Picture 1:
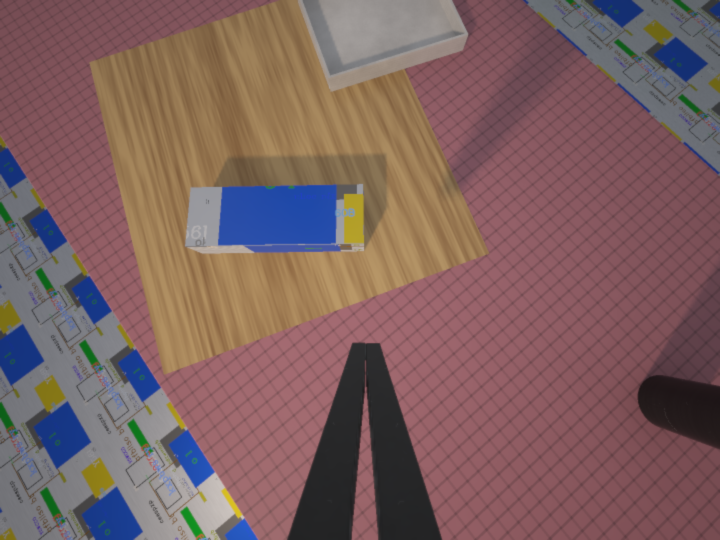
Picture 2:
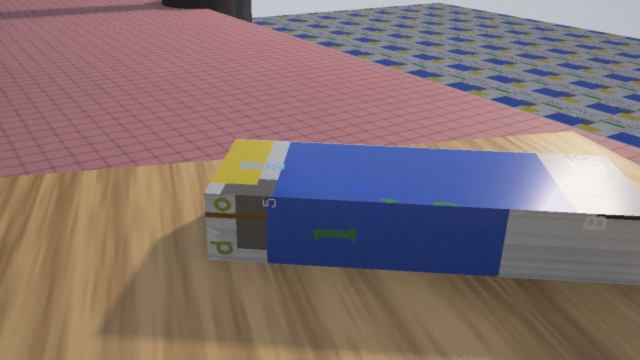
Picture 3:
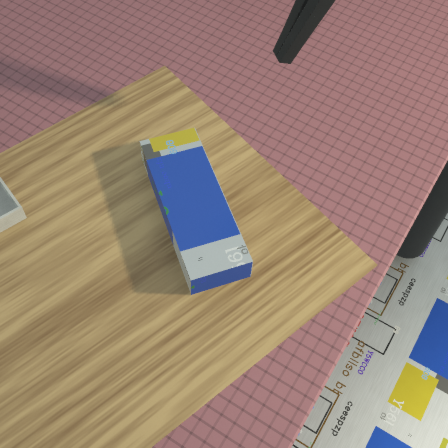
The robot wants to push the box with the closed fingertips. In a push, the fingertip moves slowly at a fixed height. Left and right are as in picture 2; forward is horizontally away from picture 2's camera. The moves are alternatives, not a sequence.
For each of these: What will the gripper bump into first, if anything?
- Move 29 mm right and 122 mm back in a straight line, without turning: Nothing
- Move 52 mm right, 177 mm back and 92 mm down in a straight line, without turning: The box
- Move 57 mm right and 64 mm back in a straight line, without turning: Nothing
